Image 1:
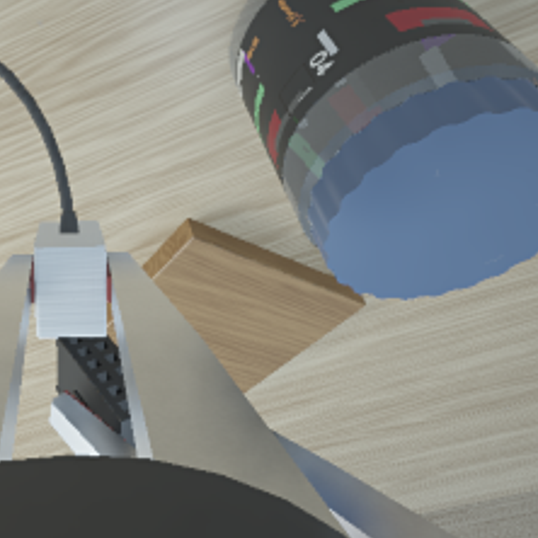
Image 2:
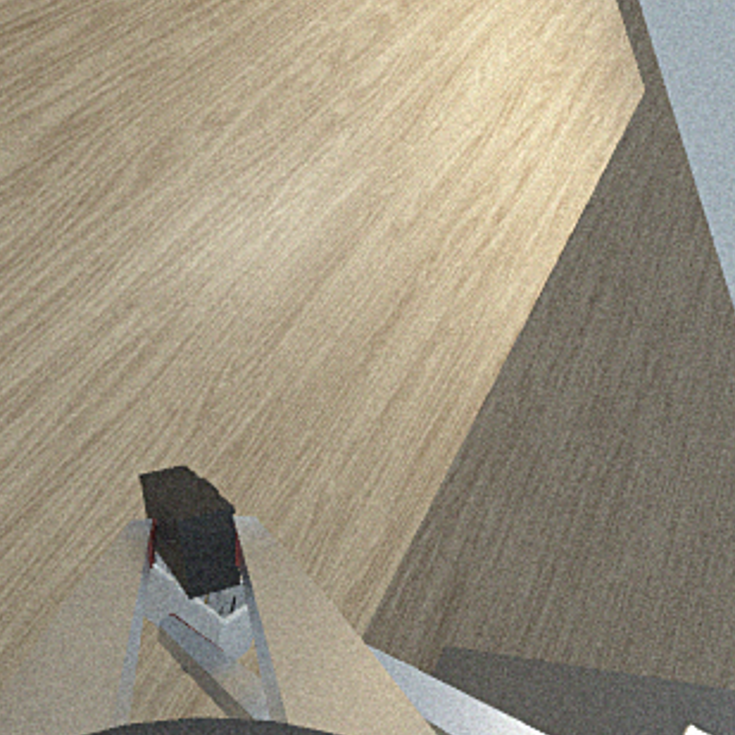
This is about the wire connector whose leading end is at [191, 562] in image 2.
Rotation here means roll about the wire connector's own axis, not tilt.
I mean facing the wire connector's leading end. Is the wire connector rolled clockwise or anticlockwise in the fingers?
clockwise
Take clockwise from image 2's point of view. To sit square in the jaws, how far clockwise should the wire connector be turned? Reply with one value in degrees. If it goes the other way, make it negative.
18
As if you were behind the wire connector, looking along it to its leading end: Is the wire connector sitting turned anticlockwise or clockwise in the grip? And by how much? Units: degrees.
anticlockwise, 18°
